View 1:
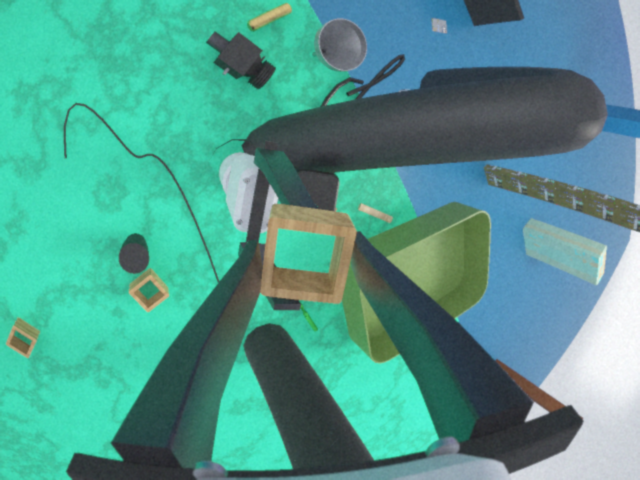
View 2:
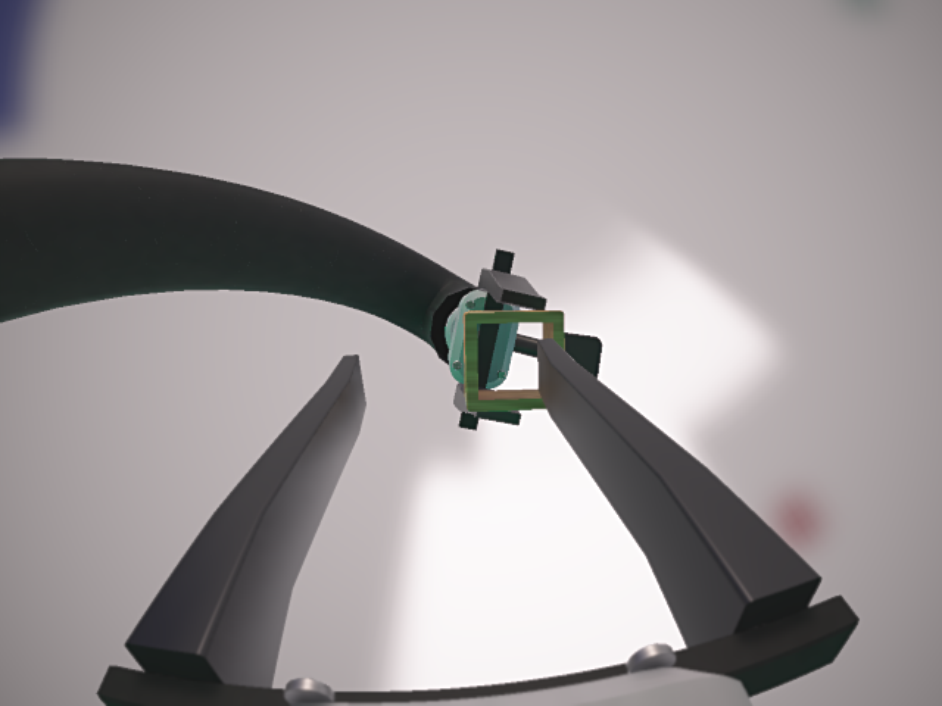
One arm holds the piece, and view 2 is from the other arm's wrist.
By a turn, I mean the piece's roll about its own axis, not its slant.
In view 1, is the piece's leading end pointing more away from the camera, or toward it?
Away
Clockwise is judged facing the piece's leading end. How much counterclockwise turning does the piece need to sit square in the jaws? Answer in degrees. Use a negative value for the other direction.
-13
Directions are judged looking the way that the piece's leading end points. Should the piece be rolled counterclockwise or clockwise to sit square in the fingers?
Counterclockwise
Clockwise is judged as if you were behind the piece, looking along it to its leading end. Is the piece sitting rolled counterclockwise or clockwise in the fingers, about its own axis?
Clockwise
